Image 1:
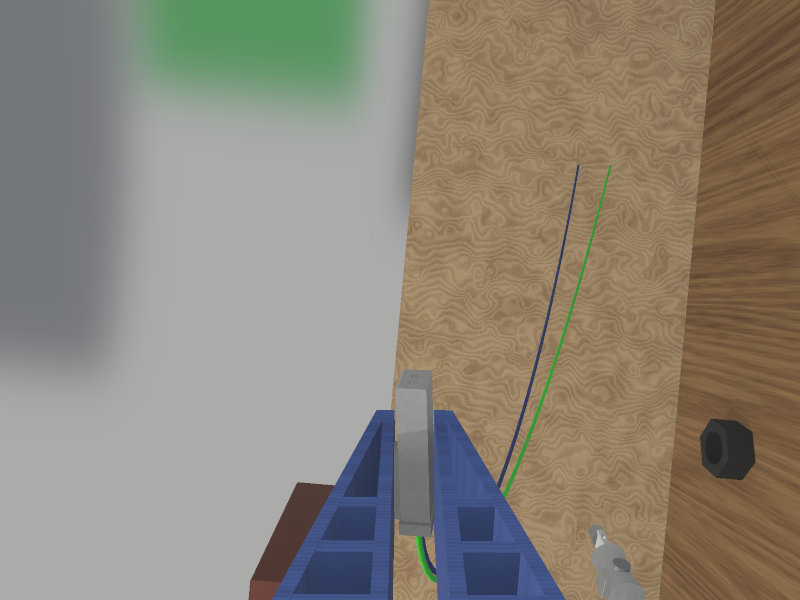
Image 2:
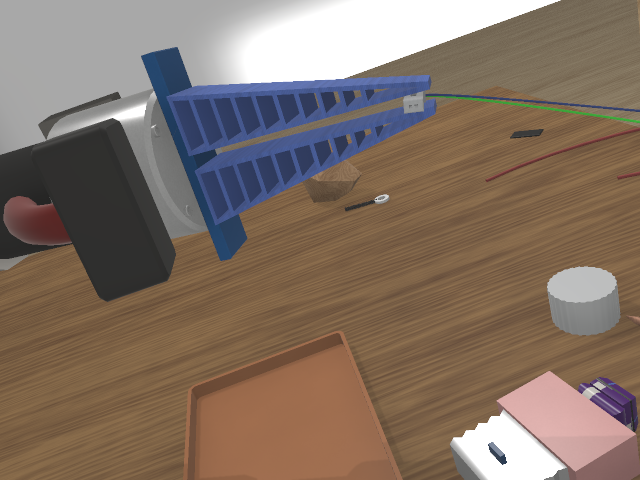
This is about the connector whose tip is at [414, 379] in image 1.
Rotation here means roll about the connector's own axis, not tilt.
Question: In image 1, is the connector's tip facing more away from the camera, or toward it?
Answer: Toward
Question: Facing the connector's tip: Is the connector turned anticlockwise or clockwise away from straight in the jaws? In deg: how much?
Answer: Clockwise, 8°
